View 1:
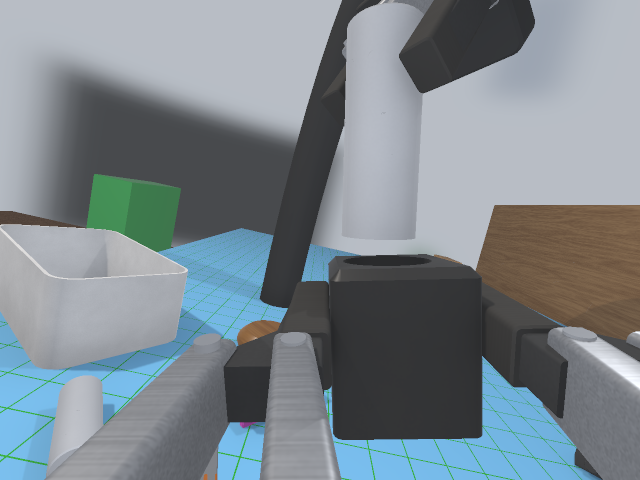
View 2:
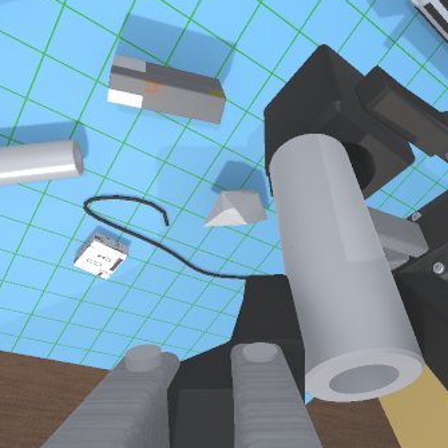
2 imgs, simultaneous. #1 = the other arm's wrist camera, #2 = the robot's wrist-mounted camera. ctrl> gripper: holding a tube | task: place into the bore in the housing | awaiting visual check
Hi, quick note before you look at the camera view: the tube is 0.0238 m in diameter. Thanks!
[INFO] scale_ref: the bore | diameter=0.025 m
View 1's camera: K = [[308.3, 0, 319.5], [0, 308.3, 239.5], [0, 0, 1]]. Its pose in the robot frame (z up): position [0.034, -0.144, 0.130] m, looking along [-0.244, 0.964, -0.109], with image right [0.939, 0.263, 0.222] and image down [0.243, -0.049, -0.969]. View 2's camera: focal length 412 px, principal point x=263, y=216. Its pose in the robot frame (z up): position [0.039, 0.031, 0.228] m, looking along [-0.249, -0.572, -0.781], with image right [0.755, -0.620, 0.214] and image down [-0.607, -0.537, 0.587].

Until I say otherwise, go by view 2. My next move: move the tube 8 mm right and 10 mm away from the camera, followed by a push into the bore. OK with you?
Not yet. Tilt the tube's tail end 4.3° left, pivoting on its tip. Then make that move, and slide it straight in.
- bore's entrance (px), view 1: x=385, y=260
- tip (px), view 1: x=377, y=236
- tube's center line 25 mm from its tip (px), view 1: x=380, y=159
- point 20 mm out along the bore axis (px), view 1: x=384, y=190
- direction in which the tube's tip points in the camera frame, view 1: [-0.02, 0.99, 0.11]
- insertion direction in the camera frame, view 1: [0.03, 1.00, 0.04]
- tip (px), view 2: x=308, y=166
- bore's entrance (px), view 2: x=337, y=172
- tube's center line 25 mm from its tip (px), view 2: x=324, y=227
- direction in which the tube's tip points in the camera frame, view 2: [-0.09, -0.72, 0.69]
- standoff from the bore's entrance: 7 mm
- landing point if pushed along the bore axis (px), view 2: x=306, y=153
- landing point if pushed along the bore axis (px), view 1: x=378, y=255
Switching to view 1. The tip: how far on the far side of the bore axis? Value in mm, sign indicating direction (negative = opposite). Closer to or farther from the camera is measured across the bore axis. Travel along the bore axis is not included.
13
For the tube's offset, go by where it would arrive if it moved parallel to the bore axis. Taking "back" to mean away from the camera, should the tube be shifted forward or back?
forward
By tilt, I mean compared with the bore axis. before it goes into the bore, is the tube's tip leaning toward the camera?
no
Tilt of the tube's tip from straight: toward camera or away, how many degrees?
Away, 3.0°
